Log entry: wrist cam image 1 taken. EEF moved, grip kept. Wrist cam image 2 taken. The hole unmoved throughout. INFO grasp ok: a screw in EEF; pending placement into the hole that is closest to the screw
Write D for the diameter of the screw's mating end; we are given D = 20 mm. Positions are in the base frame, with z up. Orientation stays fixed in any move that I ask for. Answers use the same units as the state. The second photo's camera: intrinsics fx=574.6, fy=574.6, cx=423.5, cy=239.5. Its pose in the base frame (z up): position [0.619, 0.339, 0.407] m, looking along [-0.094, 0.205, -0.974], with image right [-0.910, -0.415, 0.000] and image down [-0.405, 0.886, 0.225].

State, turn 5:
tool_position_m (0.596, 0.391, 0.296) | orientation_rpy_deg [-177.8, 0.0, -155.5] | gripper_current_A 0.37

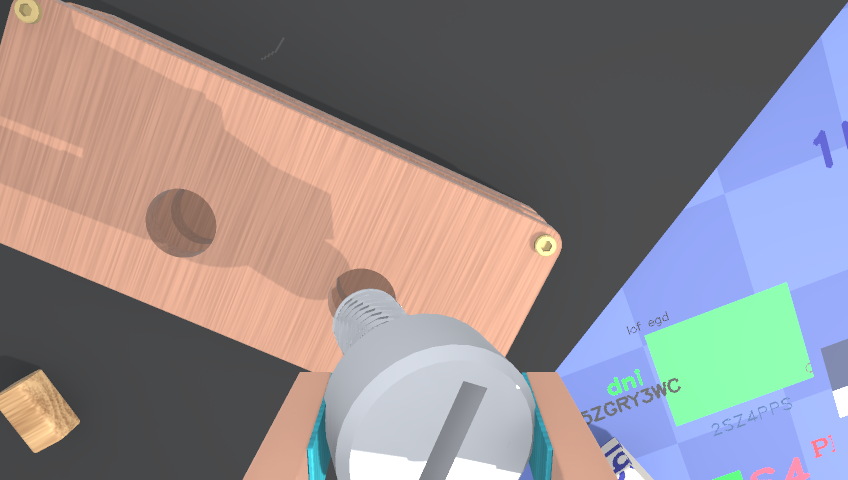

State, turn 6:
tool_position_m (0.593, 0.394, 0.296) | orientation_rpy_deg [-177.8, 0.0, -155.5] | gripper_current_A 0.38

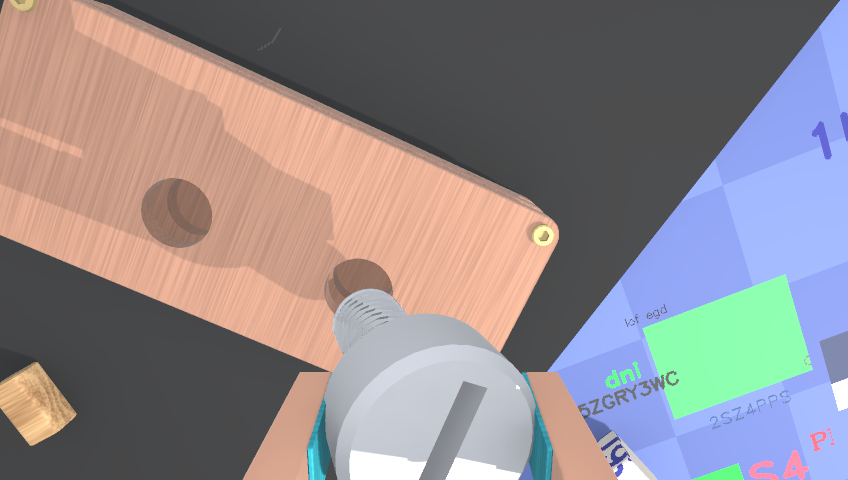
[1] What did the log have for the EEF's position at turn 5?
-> (0.596, 0.391, 0.296)
